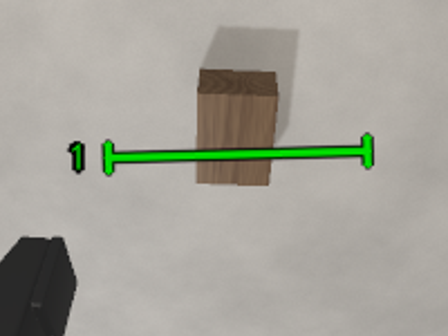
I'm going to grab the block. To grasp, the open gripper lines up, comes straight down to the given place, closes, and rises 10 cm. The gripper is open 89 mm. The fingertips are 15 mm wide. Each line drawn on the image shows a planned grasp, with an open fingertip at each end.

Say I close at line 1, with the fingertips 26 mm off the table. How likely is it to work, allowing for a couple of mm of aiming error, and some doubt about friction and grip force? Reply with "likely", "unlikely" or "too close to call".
unlikely
